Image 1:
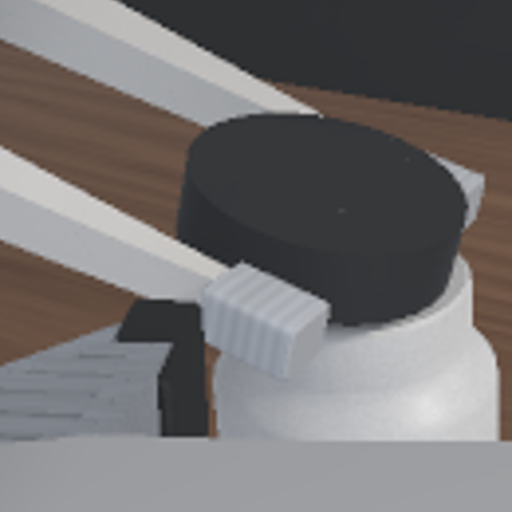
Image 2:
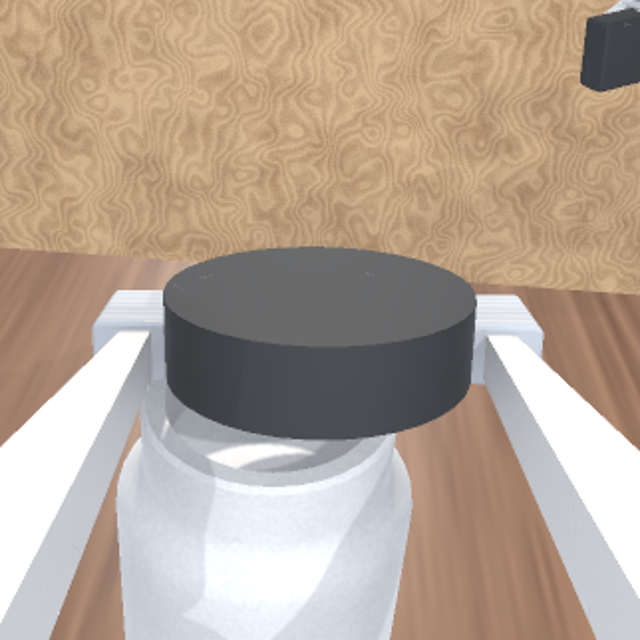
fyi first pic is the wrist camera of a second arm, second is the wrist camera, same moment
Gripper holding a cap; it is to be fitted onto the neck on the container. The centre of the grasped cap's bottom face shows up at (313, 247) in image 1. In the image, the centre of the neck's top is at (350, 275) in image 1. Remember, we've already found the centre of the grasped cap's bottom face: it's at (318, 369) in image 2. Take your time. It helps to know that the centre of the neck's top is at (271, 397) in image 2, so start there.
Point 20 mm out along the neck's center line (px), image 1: (345, 160)
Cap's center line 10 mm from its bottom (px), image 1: (325, 191)
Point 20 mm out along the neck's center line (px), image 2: (277, 284)
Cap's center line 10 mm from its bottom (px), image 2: (320, 303)
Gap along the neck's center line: 7.6 mm
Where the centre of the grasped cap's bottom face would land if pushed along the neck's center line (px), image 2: (315, 410)
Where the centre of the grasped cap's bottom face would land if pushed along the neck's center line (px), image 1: (316, 290)
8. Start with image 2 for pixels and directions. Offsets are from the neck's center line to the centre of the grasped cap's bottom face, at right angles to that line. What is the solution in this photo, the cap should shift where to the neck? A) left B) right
A
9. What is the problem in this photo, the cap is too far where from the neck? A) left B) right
B
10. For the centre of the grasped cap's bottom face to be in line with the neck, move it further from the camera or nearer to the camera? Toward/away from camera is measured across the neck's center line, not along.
Further
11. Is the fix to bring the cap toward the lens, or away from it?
Away from the lens, 2.4 mm.
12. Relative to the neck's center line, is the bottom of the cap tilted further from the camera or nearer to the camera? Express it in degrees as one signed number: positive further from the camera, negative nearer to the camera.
-14
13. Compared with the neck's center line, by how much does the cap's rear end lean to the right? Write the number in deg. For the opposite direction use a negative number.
-3
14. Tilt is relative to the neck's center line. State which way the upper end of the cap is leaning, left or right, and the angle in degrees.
Left, 3 degrees
